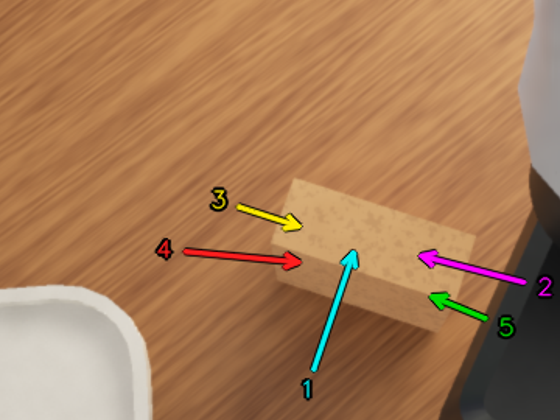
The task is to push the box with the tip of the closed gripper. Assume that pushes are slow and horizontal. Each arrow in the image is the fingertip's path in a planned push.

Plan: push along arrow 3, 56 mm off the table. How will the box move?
It slides along with almost no turn.
